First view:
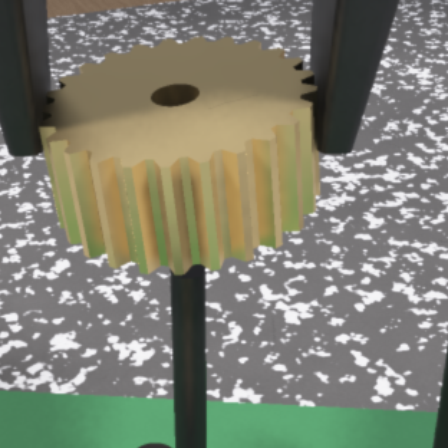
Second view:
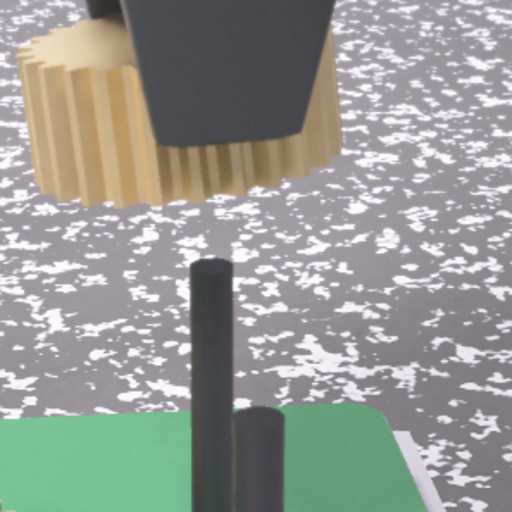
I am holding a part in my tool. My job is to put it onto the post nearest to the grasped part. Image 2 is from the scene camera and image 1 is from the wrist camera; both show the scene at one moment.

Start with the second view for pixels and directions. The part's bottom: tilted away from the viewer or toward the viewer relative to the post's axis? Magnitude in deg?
toward, 4 degrees
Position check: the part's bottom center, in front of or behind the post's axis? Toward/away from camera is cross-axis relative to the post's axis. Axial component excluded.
in front
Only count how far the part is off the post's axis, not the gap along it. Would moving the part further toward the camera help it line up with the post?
No
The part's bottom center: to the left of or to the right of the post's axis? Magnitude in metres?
left, 0.003 m
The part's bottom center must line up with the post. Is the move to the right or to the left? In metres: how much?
right, 0.003 m
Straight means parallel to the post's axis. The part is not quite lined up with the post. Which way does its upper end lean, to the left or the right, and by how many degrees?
To the left, 6°
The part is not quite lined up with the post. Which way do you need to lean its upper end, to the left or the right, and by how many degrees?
To the right, 6°
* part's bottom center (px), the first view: [187, 196]
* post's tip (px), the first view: [187, 269]
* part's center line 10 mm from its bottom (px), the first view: [179, 129]
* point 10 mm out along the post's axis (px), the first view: [186, 206]
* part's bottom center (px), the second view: [188, 161]
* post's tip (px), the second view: [211, 265]
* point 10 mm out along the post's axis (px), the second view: [211, 184]
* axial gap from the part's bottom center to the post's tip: 0.013 m
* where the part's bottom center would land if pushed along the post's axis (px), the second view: [189, 268]
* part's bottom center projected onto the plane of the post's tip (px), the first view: [189, 279]
